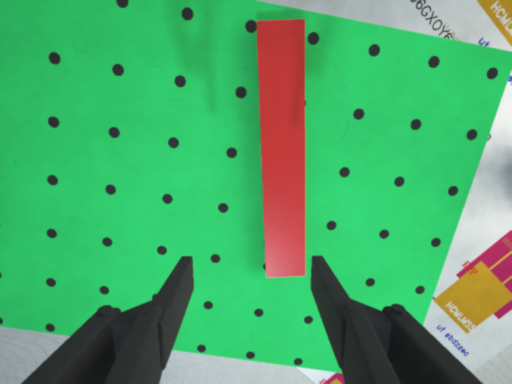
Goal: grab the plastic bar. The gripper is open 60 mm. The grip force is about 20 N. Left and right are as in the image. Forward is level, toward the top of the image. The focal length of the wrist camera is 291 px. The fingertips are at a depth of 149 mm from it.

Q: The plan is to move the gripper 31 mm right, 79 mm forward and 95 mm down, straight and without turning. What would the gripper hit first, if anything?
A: Nothing
